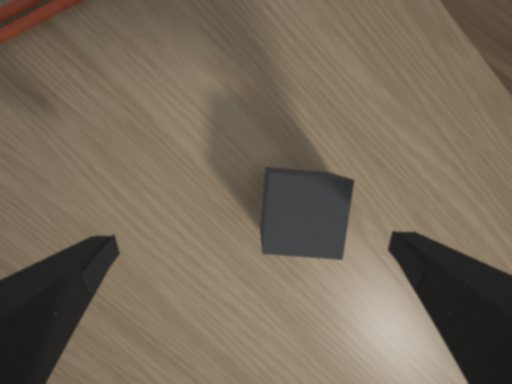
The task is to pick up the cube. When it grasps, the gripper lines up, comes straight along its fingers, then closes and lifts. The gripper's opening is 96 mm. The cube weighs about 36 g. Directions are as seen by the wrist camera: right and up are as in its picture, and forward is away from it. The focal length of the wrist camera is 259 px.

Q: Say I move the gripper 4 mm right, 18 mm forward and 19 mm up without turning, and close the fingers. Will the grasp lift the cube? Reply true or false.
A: true

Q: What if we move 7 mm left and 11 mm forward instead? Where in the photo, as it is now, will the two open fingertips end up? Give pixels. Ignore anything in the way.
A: [115, 238] and [358, 235]

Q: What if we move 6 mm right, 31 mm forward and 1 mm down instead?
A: [165, 233] and [368, 231]
